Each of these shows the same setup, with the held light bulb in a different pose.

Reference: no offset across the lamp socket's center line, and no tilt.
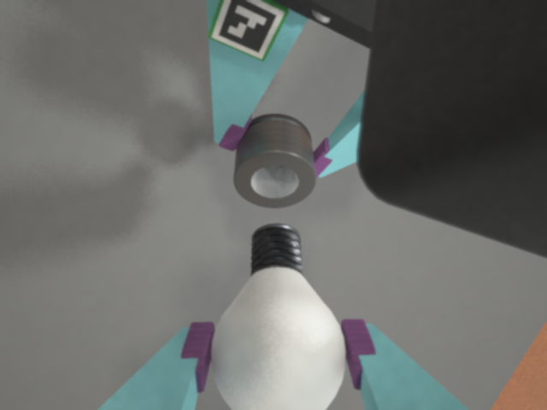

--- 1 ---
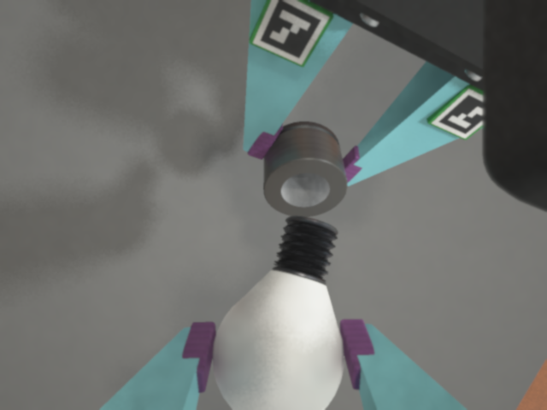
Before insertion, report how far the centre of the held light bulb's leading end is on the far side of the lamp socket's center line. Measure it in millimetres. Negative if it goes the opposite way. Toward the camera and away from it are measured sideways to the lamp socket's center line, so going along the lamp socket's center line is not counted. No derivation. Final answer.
-12

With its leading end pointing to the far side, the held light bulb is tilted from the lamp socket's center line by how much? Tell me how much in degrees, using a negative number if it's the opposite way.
-25

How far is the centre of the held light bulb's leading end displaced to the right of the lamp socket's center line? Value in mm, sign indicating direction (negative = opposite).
+1

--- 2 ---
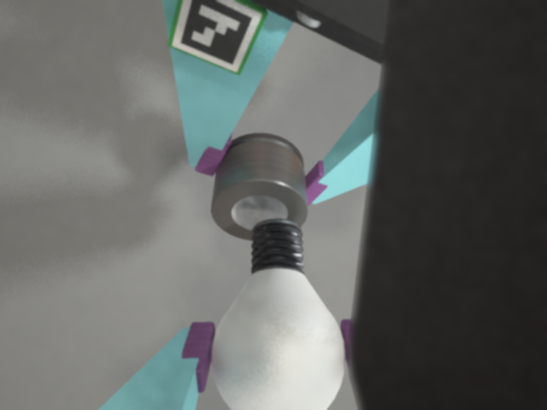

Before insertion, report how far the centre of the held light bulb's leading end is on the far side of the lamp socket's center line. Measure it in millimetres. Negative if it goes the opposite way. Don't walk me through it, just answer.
+3

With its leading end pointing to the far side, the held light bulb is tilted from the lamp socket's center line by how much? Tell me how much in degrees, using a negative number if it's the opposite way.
-9

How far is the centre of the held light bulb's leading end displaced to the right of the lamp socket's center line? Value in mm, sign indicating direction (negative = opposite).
+6

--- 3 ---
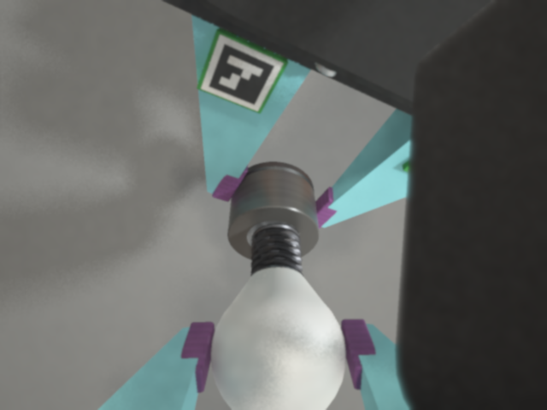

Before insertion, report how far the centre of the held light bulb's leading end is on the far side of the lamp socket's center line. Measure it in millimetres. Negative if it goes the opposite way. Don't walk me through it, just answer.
-2

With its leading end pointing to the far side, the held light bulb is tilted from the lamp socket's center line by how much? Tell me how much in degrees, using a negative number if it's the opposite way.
-3

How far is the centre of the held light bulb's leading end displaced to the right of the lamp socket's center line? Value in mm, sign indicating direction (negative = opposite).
+1

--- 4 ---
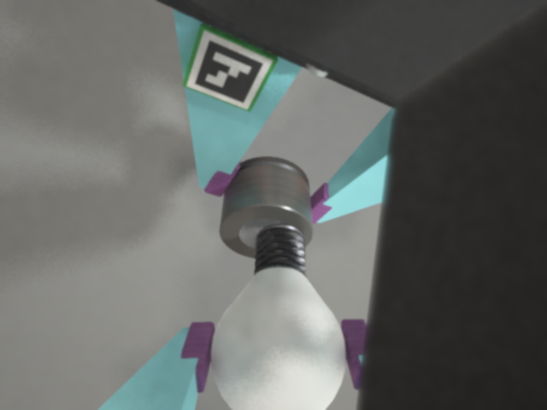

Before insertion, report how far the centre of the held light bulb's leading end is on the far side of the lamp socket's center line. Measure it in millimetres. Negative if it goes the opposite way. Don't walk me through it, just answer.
+1

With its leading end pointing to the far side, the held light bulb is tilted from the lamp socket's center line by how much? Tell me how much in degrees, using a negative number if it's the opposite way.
0

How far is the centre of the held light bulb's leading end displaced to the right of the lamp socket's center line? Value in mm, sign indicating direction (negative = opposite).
+5

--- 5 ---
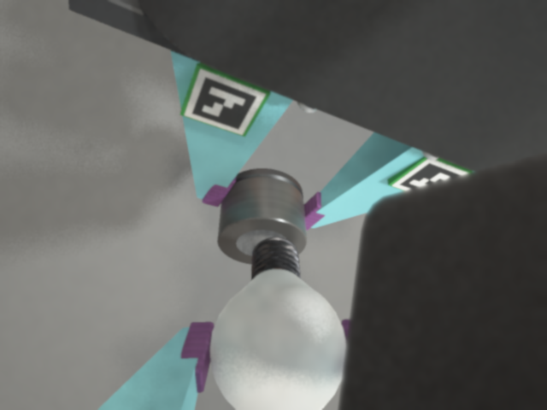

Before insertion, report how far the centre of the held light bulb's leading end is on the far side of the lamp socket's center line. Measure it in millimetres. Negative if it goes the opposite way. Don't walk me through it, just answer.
+2

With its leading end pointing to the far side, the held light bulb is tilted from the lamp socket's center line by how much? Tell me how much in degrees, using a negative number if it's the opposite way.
+19

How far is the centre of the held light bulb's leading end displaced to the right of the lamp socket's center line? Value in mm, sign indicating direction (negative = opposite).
+5

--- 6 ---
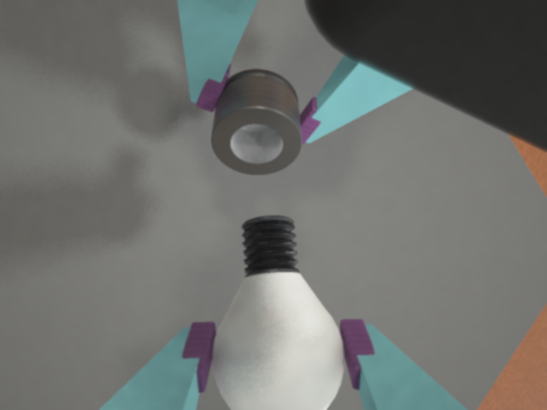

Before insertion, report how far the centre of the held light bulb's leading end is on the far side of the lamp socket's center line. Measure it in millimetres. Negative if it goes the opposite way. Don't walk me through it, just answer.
+5

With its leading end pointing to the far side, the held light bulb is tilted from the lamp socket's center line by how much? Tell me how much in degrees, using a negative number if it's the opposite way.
-19

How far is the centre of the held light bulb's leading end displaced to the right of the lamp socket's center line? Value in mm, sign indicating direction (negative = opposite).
+4

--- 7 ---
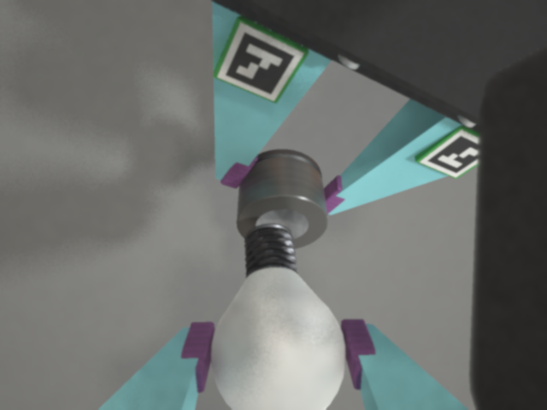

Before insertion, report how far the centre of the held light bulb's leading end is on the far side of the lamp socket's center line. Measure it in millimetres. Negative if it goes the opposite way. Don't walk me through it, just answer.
0

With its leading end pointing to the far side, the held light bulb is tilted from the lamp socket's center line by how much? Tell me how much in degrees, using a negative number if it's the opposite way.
0

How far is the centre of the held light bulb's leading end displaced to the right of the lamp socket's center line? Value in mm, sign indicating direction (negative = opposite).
-5
